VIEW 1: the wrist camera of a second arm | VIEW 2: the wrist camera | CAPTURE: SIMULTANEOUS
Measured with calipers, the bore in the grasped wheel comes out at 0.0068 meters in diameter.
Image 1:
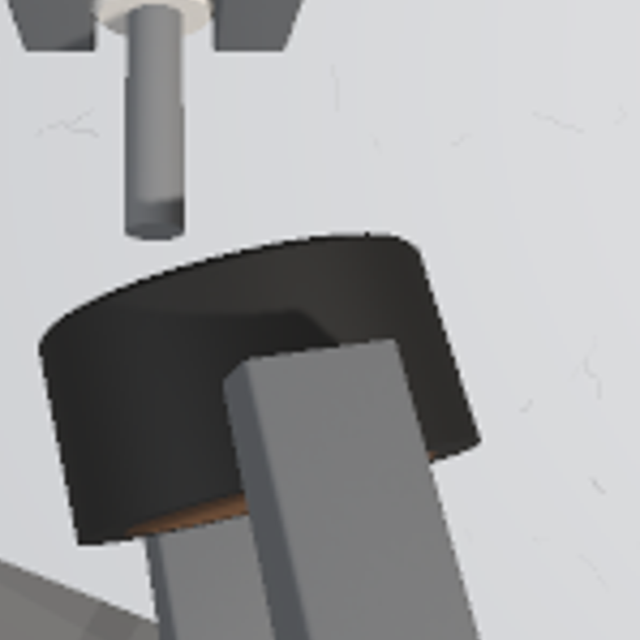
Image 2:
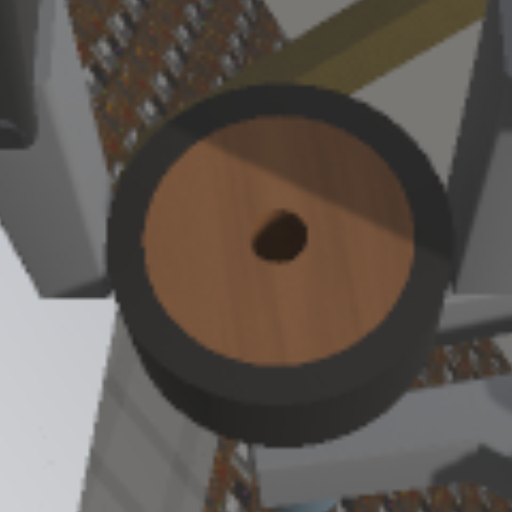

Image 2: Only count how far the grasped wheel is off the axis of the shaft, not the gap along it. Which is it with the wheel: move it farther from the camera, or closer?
Move it farther from the camera, 8 mm.

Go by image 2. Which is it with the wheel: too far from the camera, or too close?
Too close to the camera, 8 mm.

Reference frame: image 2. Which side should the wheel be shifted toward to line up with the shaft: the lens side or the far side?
the far side

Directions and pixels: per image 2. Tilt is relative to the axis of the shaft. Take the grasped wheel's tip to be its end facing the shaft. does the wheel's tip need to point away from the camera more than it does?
no

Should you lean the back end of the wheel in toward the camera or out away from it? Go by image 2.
away
